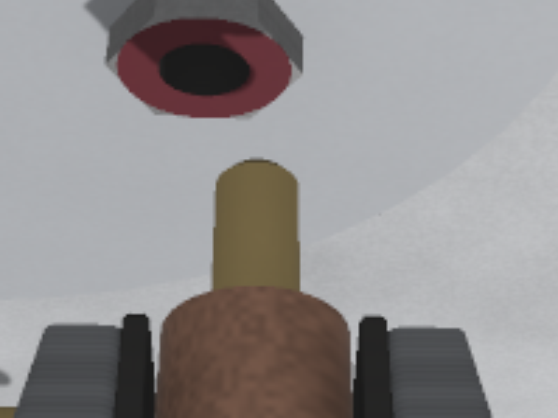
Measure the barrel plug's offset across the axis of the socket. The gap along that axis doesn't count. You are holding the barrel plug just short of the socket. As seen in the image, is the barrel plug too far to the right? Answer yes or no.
Yes
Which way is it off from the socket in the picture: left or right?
Right
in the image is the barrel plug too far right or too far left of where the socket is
too far right
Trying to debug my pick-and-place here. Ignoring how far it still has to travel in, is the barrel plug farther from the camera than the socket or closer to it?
Farther
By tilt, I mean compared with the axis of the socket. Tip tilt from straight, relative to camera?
4° away from the camera.
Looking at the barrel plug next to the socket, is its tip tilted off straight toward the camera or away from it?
Its tip is tilted off away from the camera.
